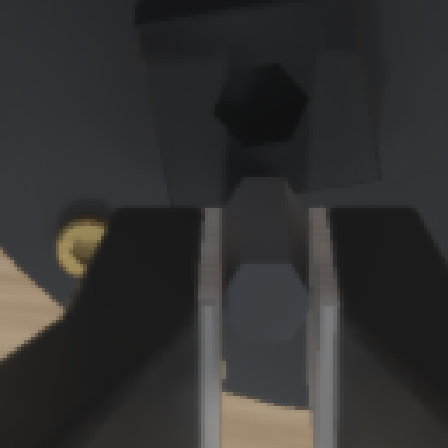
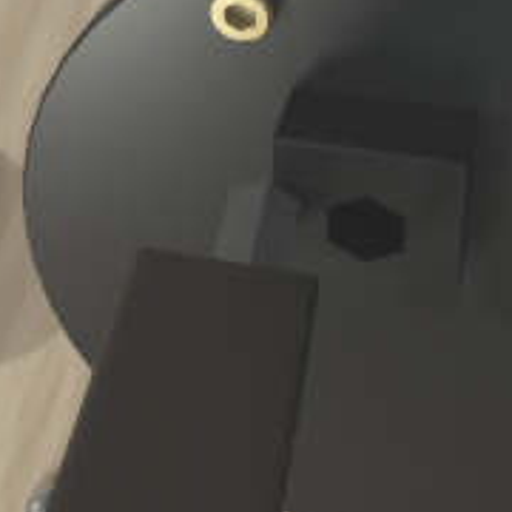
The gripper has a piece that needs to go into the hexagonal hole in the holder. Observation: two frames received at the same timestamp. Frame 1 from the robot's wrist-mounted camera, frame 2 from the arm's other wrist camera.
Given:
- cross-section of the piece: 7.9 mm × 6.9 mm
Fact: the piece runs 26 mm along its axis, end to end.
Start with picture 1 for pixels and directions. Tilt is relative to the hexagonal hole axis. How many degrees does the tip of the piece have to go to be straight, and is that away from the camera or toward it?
7°, toward the camera
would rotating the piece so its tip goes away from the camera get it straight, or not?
no
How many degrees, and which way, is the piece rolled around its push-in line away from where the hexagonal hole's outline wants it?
10° clockwise.
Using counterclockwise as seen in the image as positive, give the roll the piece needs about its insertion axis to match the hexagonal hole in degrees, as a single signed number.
10
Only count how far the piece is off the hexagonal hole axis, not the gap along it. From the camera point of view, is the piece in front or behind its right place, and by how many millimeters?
Behind, 10.6 mm
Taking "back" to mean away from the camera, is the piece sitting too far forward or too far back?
too far back
